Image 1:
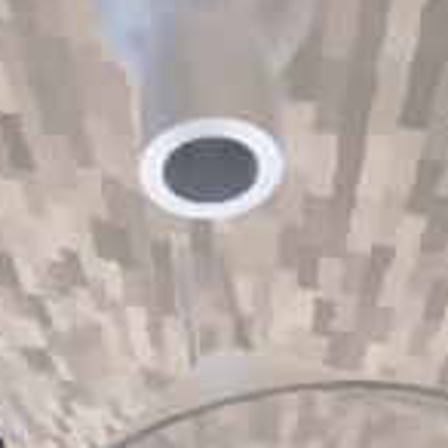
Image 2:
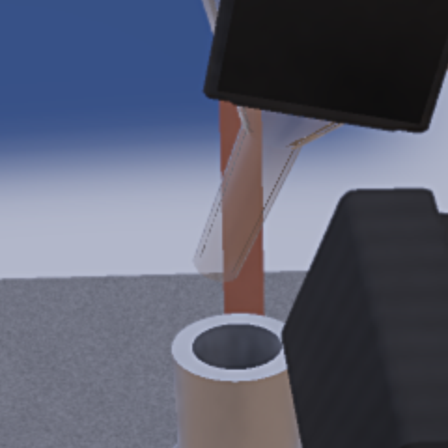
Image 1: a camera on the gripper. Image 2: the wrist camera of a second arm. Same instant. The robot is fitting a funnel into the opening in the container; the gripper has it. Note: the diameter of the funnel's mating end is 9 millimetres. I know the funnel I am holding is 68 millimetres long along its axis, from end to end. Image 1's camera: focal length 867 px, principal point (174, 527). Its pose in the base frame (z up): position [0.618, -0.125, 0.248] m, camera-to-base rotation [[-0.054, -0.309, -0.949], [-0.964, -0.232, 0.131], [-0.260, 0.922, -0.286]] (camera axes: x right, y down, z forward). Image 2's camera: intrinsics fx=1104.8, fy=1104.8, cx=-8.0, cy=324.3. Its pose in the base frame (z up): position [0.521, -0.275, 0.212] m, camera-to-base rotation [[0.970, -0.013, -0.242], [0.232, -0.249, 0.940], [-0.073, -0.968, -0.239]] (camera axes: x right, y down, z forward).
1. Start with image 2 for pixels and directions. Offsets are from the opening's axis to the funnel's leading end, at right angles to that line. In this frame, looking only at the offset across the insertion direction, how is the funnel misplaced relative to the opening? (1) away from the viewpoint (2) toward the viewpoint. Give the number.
1

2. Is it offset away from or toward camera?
Away

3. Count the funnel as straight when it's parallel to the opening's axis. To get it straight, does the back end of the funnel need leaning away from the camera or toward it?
Away from the camera

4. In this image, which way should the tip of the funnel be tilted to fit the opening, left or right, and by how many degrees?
Right, 21 degrees

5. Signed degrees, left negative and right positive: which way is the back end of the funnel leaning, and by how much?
+21°
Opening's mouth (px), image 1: (210, 172)
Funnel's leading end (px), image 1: (198, 263)
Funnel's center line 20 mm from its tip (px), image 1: (220, 353)
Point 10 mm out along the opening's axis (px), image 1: (213, 231)
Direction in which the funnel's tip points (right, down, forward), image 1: [-0.12, -0.76, 0.64]
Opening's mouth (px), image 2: (236, 345)
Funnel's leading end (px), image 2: (215, 266)
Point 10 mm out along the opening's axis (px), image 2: (234, 290)
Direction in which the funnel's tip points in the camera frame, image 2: [-0.20, 0.74, 0.65]
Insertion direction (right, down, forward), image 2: [0.13, 0.86, 0.49]
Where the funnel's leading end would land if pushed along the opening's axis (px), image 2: (218, 338)
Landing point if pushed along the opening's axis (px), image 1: (195, 186)

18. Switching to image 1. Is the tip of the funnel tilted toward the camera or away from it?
away

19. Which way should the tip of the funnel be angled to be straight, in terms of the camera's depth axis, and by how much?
Toward the camera, 21°
